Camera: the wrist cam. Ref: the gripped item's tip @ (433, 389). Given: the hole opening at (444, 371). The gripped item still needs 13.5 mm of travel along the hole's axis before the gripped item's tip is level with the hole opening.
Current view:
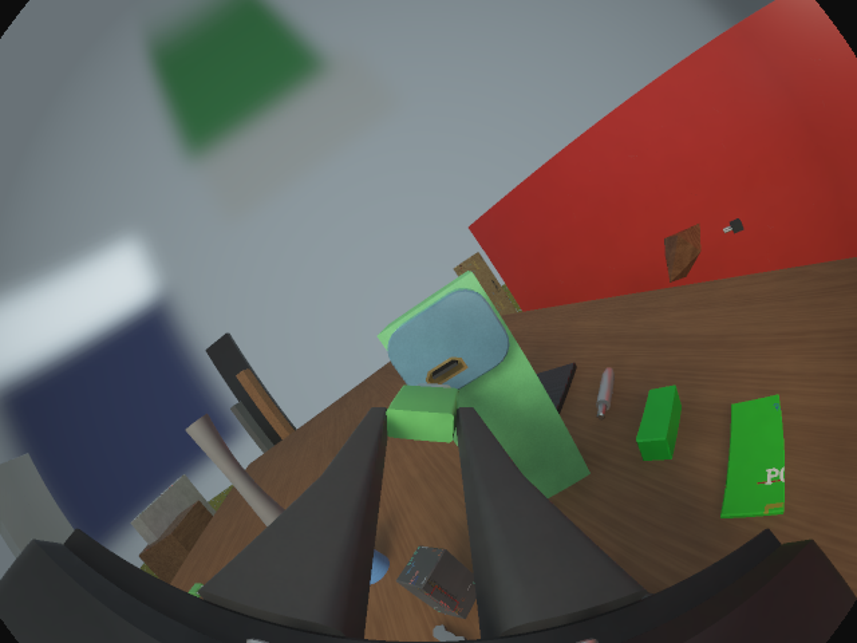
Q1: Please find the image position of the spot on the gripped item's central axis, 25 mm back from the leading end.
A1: (422, 419)
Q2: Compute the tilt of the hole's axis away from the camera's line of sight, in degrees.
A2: 19 deg
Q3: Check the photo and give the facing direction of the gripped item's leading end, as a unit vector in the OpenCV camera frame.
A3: [0.16, -0.14, 0.98]
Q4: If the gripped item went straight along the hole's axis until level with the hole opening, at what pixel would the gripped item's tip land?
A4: (435, 376)
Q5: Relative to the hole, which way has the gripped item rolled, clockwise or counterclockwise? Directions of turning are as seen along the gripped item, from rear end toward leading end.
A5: clockwise
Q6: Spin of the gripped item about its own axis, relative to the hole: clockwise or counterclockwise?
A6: clockwise
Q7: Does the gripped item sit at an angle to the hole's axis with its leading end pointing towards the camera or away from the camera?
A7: away
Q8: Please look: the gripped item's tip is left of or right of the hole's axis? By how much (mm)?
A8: left, 3.4 mm
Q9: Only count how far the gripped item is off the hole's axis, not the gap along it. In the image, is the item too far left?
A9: Yes
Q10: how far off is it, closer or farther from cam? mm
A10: farther, 2.4 mm
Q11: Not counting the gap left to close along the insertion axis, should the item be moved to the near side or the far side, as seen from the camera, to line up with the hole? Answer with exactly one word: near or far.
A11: near
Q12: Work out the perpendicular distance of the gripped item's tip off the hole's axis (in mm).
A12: 4.2 mm
